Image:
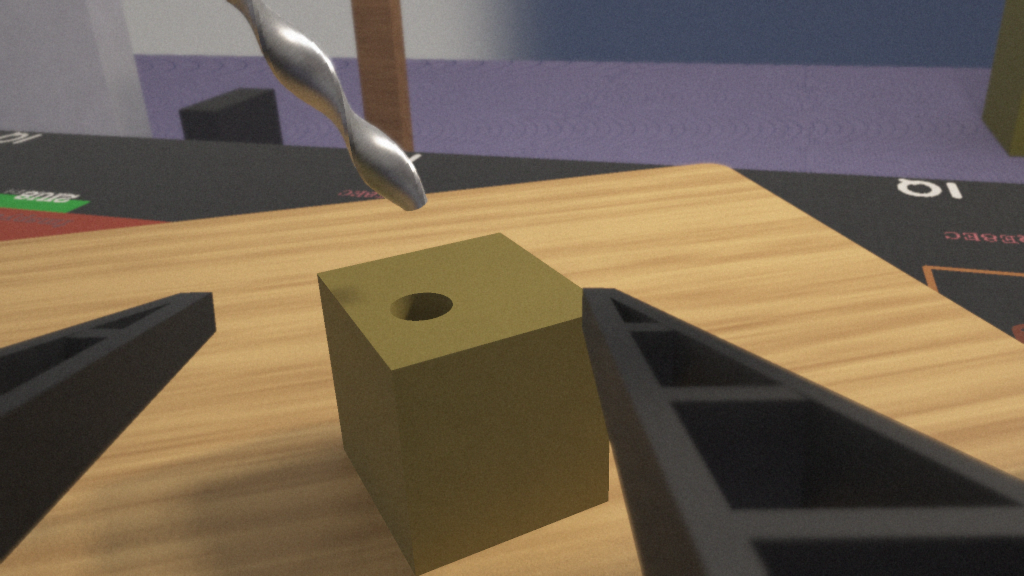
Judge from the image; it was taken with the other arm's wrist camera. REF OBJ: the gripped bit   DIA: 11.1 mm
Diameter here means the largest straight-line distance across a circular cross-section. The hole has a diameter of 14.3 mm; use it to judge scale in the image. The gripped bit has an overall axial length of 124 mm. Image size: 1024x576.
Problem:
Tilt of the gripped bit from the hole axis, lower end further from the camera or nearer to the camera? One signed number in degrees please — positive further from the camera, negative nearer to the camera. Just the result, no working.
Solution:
2

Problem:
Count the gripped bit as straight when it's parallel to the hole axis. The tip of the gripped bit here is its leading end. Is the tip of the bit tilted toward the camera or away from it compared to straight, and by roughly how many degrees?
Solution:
Away from the camera, 2°

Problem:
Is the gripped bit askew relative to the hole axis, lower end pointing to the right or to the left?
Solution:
Right

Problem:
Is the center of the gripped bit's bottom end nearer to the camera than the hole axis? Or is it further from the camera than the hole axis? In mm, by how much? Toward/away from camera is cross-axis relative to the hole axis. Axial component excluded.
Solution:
Further, 13 mm

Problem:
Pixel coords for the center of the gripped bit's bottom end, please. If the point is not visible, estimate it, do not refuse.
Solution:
(414, 203)

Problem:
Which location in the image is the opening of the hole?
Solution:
(421, 306)

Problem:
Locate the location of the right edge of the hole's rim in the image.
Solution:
(452, 303)

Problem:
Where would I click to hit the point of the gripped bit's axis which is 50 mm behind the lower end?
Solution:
(263, 20)

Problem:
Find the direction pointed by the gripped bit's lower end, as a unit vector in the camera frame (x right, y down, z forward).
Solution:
[0.56, 0.70, 0.44]

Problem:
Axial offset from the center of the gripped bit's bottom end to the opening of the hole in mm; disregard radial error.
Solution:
20 mm

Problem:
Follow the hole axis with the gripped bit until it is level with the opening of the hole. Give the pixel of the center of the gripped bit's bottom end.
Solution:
(422, 282)

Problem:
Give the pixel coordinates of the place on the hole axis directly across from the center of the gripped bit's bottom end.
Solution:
(413, 223)

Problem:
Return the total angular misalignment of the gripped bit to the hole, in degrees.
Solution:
33°
